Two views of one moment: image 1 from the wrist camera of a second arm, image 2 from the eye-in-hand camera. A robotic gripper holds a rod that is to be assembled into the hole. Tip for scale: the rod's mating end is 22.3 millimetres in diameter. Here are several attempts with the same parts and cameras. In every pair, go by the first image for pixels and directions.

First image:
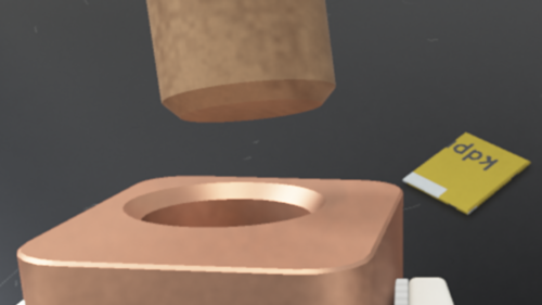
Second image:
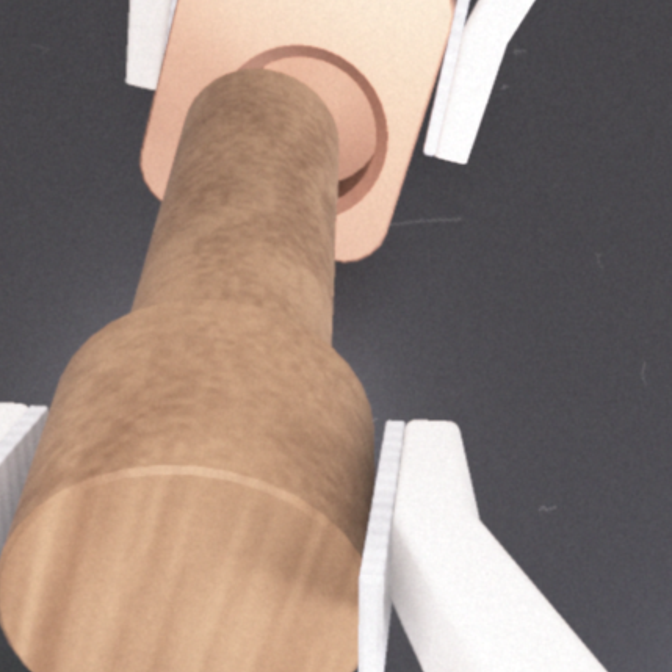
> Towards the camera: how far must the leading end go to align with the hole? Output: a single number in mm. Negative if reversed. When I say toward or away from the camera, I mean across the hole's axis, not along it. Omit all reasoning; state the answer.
-1

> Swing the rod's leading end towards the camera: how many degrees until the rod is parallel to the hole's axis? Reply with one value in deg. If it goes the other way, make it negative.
-14
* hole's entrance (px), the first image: (226, 202)
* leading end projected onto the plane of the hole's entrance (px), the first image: (257, 204)

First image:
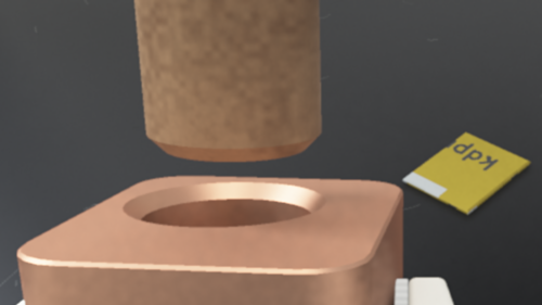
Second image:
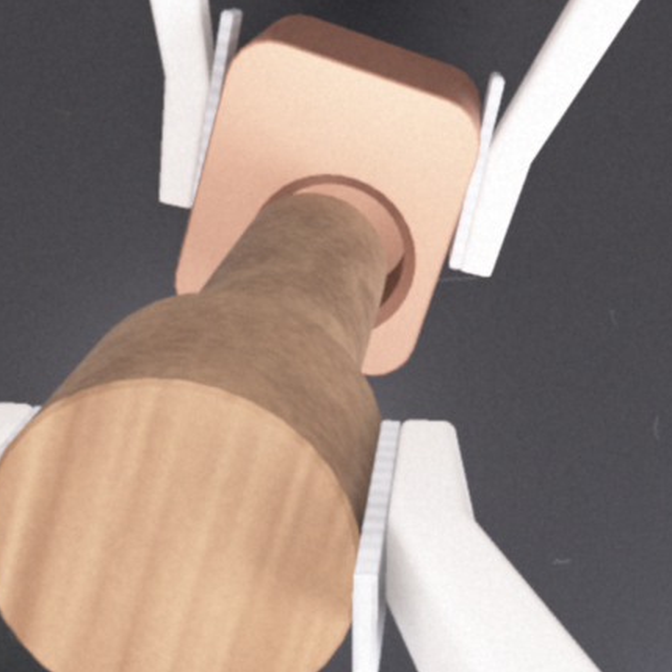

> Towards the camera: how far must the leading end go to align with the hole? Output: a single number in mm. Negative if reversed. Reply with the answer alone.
-2

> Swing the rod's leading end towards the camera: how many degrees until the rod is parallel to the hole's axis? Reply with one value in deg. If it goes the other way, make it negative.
2
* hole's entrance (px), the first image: (226, 202)
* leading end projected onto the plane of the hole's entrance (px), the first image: (239, 204)

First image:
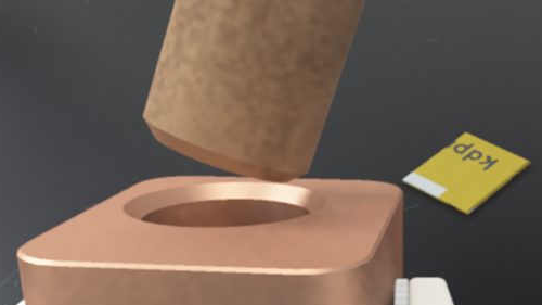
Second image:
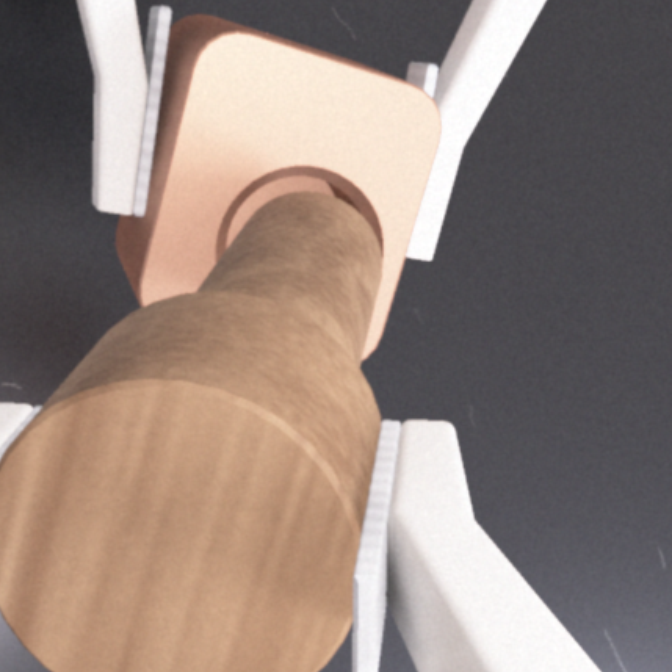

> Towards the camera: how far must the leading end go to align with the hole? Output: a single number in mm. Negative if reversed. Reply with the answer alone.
0

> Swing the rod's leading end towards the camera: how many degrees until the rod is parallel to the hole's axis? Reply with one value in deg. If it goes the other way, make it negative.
-1
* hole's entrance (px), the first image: (226, 202)
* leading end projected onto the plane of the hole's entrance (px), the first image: (226, 202)
